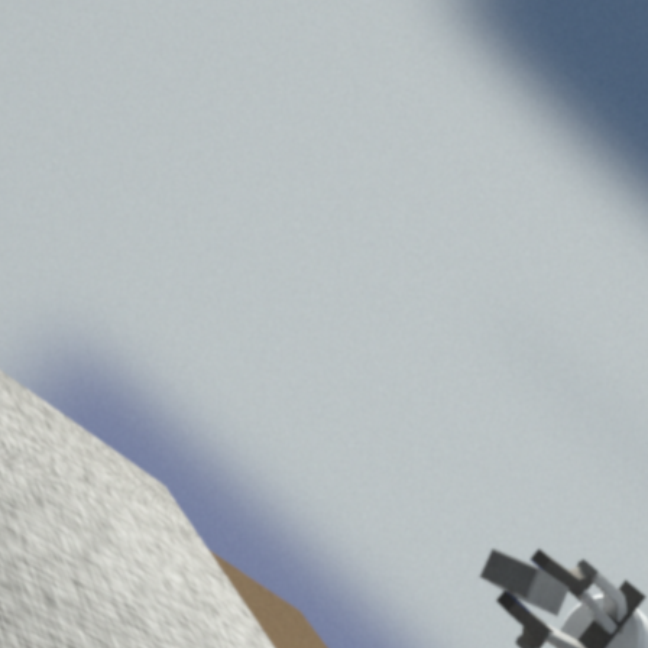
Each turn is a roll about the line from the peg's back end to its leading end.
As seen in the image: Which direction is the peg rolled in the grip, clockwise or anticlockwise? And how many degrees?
17° anticlockwise
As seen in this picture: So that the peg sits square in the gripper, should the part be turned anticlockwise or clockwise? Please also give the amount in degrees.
17° clockwise
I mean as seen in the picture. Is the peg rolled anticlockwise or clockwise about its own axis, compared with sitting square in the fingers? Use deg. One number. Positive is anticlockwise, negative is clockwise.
17
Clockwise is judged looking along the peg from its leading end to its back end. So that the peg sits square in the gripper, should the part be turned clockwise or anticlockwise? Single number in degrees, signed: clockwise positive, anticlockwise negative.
17
